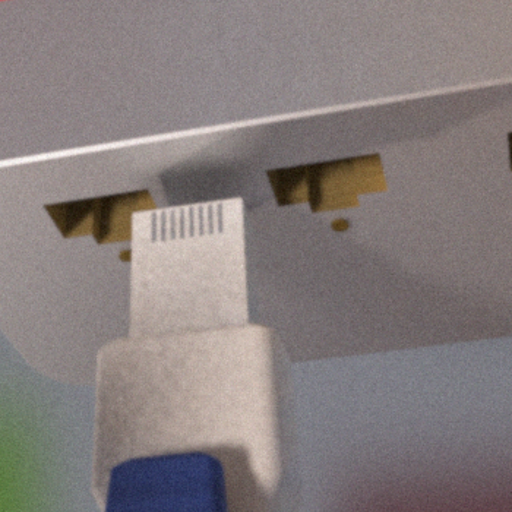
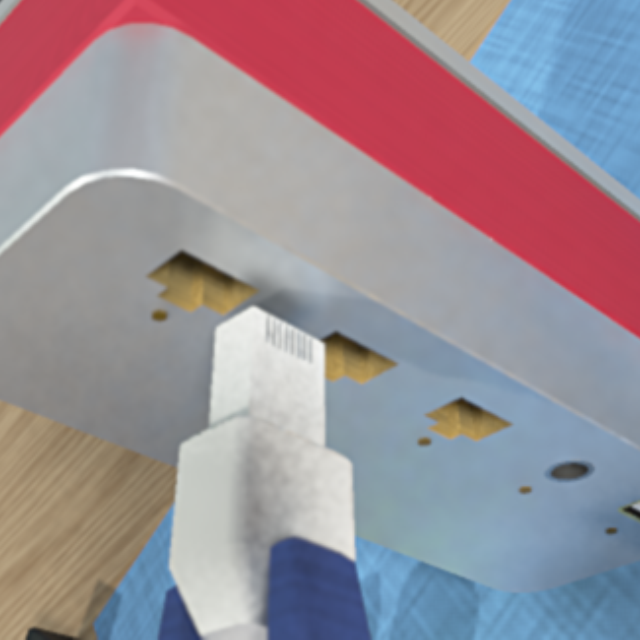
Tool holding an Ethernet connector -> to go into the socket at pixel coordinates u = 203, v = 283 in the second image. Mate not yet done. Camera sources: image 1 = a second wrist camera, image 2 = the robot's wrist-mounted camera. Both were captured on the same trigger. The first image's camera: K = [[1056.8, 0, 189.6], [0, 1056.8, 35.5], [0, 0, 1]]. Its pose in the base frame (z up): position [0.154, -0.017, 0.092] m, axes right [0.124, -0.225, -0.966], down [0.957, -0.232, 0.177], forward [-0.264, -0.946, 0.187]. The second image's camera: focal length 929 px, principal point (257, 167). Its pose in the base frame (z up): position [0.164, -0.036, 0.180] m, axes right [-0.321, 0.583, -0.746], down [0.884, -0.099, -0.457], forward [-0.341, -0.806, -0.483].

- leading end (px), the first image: (194, 219)
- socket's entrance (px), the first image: (104, 214)
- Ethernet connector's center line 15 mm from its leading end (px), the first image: (196, 355)
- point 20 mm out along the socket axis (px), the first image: (93, 388)
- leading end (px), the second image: (270, 333)
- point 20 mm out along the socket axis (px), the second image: (195, 440)
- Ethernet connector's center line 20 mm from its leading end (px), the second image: (265, 496)
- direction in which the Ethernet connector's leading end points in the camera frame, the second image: [0.03, -0.75, 0.66]
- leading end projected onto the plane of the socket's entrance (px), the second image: (270, 315)
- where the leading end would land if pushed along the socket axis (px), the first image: (194, 198)

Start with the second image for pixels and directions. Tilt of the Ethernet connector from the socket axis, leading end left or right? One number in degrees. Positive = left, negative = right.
-1.8

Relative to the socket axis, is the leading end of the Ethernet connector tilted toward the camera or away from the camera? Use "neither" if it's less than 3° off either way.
neither

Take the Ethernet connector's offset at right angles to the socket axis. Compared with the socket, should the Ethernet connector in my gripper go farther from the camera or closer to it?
It should go closer to the camera.

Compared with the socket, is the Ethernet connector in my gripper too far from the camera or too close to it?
It's too far from the camera.

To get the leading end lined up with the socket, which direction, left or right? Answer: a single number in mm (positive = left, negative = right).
+8.1

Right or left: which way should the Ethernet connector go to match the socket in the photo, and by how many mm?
Left, 8.1 mm

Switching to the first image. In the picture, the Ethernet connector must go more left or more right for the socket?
More left

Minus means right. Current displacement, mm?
-9.7 mm

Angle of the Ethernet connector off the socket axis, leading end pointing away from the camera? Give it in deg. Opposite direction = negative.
-2.7

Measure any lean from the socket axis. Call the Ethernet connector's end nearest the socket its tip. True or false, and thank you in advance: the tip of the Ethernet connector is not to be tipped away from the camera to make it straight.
False
